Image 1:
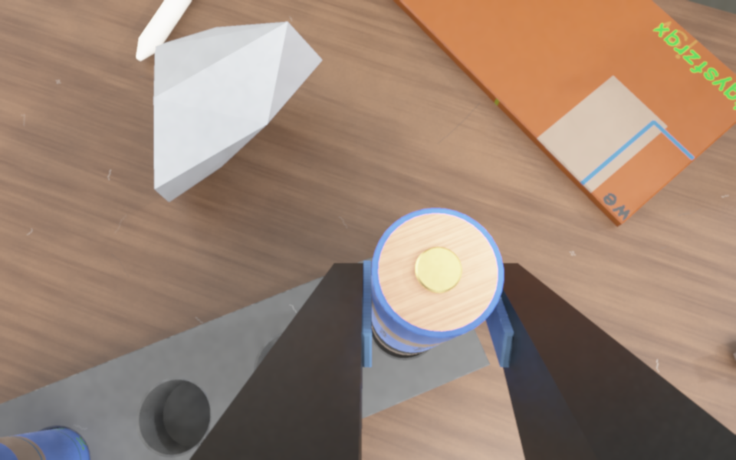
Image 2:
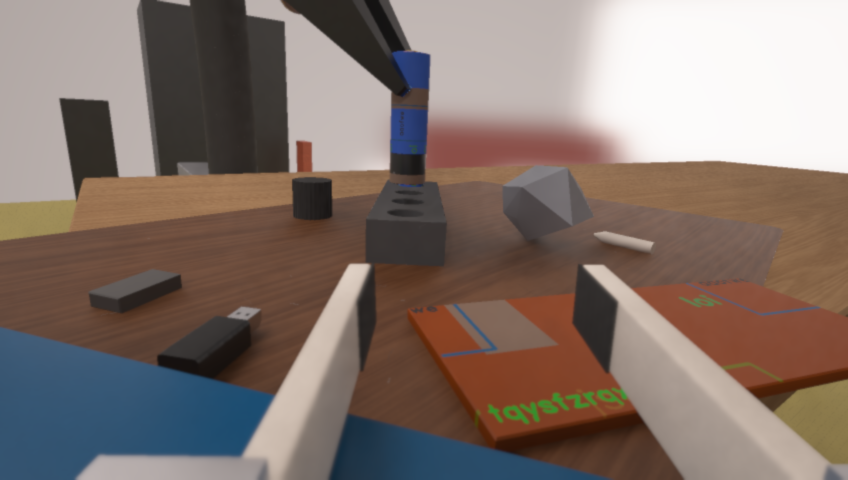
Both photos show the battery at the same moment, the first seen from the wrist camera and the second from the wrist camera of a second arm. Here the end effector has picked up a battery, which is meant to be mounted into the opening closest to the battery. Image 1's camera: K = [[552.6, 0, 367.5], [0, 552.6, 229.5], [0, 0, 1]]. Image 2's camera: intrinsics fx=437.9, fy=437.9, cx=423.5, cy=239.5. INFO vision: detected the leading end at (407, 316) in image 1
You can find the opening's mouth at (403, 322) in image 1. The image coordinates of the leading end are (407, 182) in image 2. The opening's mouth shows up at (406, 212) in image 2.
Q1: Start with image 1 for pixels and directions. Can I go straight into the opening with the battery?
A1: Yes. It's lined up and straight, so slide it straight in.
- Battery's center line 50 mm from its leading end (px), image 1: (425, 289)
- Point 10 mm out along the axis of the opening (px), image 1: (405, 319)
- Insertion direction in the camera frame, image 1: [0.01, 0.26, 0.97]
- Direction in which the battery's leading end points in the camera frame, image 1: [0.00, 0.26, 0.97]
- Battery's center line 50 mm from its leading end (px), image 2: (410, 92)
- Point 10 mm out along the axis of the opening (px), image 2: (406, 196)
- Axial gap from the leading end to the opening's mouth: 18 mm
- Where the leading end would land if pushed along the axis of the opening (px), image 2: (406, 212)
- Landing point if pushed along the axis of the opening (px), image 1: (403, 323)
